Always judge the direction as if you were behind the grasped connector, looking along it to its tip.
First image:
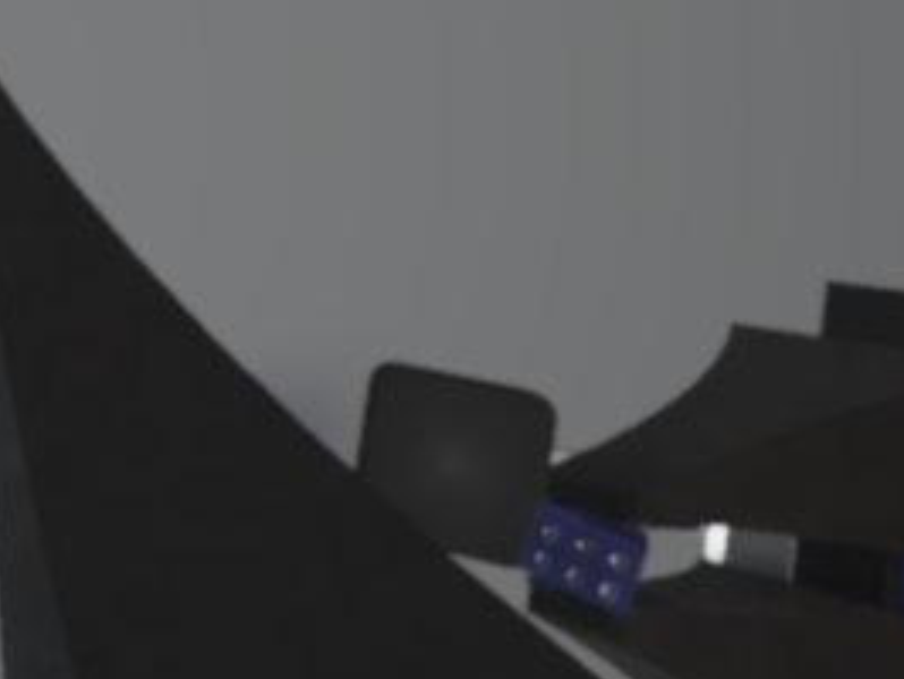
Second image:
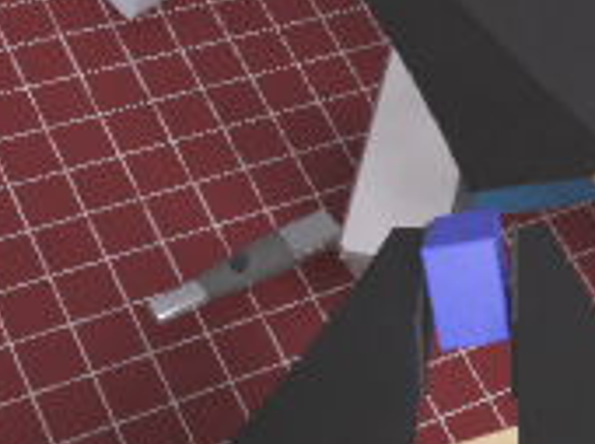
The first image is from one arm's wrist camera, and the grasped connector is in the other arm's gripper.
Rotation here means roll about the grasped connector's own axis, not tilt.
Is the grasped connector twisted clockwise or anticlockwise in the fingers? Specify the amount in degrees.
Anticlockwise, 9.4 degrees
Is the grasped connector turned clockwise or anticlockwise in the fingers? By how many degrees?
Anticlockwise, 9.4 degrees
